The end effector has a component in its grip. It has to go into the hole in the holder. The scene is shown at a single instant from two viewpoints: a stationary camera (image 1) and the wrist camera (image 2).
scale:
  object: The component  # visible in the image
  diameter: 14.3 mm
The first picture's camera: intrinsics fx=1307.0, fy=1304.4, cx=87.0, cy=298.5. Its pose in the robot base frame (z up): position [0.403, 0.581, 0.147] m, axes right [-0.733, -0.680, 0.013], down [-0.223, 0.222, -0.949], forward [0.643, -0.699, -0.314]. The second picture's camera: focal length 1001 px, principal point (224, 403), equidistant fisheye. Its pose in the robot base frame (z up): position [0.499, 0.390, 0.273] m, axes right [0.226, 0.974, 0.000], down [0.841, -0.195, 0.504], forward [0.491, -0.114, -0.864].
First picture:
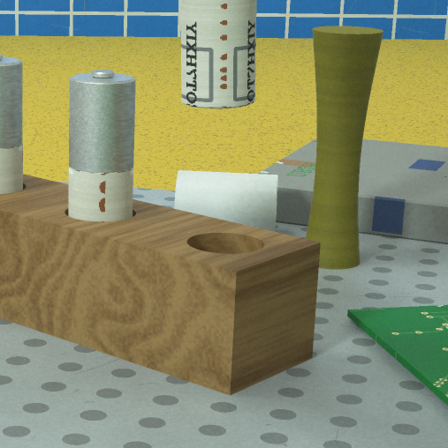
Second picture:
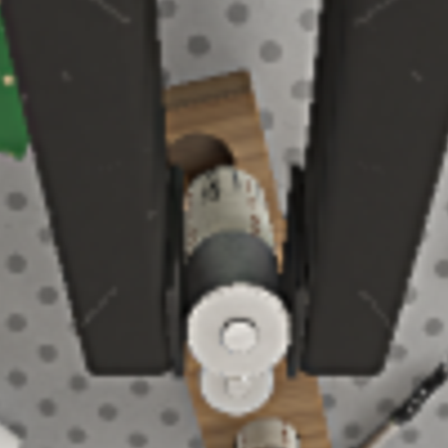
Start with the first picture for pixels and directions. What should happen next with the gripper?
Tilt the component's rear end 2° right, pivoting on its leading end. Shift the component 3 mm right and 5 mm farther from the camera. Then slide it straight in.
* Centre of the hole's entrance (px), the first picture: (225, 242)
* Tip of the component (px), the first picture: (218, 102)
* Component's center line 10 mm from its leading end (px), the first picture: (218, 50)
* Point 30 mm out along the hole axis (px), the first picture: (232, 97)
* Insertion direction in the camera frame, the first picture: [-0.01, 0.95, 0.31]
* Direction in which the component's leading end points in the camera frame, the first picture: [0.03, 0.95, 0.32]
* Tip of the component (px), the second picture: (224, 205)
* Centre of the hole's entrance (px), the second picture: (197, 169)
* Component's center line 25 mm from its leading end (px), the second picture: (231, 259)
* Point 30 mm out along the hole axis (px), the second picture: (193, 218)
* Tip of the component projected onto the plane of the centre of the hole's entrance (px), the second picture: (224, 158)
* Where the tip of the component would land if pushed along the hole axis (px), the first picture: (211, 249)
